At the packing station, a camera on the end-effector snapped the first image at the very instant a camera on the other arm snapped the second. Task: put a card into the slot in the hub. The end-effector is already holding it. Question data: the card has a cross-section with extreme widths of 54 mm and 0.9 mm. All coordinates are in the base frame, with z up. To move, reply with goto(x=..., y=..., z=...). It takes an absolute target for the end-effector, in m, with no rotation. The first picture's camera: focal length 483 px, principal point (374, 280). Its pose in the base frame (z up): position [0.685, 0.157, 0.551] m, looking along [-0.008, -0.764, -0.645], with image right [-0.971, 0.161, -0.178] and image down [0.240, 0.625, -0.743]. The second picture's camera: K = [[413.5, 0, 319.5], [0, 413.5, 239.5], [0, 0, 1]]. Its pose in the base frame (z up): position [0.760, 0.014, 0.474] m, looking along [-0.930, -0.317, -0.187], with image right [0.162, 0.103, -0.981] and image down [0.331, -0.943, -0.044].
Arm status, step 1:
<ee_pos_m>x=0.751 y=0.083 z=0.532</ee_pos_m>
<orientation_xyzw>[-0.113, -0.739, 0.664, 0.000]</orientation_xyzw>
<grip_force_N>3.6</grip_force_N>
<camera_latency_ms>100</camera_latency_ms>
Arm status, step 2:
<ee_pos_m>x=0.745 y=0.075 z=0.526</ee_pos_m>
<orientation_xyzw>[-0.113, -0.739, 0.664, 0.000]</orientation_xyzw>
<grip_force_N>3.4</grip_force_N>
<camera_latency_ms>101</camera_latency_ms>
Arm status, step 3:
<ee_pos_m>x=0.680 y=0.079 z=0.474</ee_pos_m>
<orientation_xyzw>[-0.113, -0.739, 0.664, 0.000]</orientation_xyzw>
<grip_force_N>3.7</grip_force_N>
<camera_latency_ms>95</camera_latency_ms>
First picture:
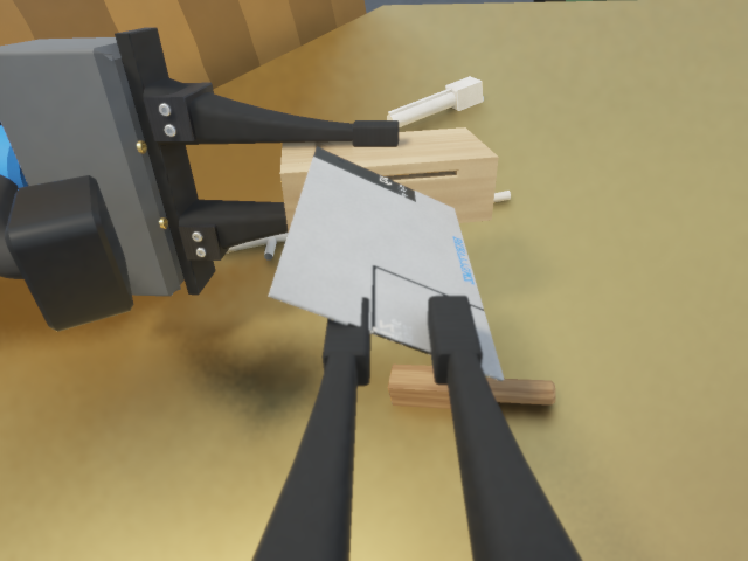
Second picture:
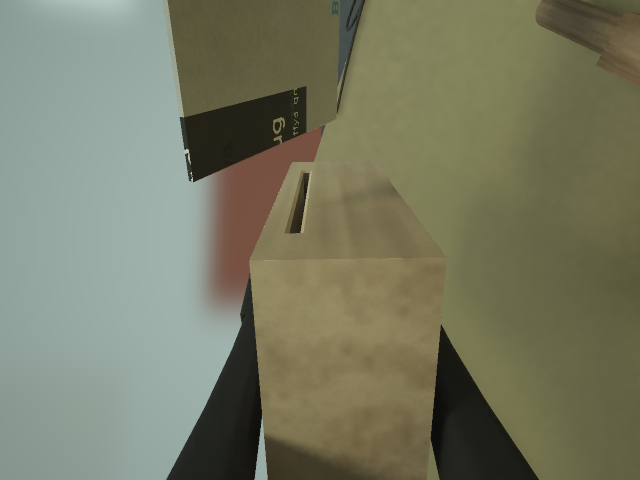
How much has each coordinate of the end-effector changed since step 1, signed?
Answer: x=-0.071 y=-0.004 z=-0.058
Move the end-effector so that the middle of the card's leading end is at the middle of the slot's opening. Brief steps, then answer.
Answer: Now at x=0.680 y=0.079 z=0.474
Move by x=-0.001 y=-0.010 z=-0.006
x: 0.680 - 0.001 = 0.679
y: 0.079 - 0.010 = 0.069
z: 0.474 - 0.006 = 0.468
Answer: goto(x=0.679, y=0.069, z=0.468)
